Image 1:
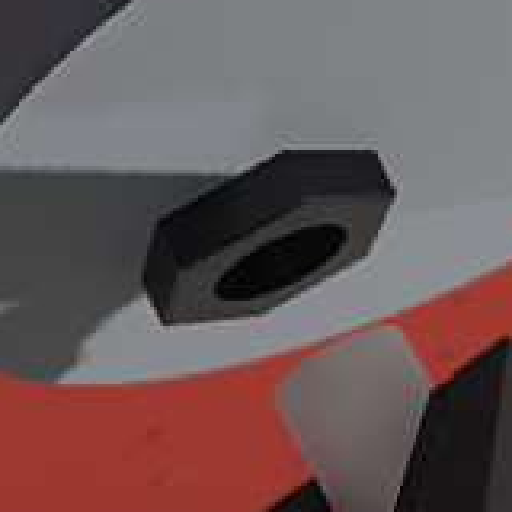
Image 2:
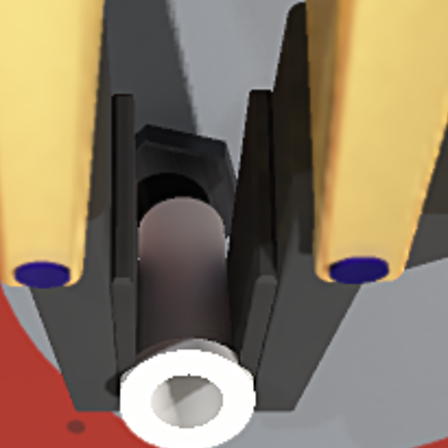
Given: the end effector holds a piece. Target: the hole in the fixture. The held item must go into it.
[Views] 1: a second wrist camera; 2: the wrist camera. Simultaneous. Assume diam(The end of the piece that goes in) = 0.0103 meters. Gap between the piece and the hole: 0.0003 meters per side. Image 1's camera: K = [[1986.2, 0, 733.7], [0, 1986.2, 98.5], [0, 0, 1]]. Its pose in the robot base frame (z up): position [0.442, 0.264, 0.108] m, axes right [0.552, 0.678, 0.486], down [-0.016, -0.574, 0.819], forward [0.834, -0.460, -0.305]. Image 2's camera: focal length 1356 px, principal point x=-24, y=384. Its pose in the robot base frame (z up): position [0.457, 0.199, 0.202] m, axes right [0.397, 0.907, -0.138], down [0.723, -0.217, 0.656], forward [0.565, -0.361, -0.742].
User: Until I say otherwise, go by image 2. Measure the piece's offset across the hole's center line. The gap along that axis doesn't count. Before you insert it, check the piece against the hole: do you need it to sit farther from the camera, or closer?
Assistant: Farther
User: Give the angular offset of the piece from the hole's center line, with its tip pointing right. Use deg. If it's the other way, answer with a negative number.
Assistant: -3
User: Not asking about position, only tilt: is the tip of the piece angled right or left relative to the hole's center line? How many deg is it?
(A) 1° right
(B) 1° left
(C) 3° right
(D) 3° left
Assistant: D
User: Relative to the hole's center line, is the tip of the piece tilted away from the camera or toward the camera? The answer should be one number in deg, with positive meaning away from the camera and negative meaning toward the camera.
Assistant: 0
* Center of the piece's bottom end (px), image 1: x=338, y=365
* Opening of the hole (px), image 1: x=281, y=263
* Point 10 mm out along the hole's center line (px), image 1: x=337, y=375
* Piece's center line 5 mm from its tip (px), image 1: x=369, y=423
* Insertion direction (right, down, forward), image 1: [-0.49, -0.82, 0.31]
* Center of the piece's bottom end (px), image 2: x=181, y=233
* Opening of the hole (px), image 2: x=167, y=208
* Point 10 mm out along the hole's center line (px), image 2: x=164, y=254
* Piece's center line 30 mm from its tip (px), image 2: x=186, y=397
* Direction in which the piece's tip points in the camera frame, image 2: [0.09, -0.66, 0.75]
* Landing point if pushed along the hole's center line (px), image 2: x=183, y=185
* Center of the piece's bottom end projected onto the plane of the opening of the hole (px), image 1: x=278, y=244
